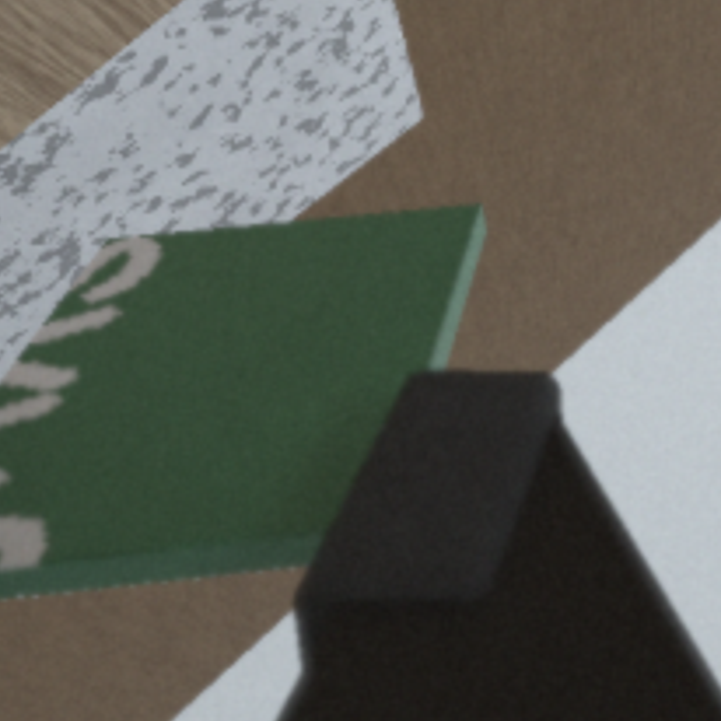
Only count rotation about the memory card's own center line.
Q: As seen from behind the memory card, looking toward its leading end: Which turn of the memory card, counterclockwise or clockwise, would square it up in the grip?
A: Clockwise

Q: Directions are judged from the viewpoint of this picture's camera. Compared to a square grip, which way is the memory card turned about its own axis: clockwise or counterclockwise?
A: Counterclockwise
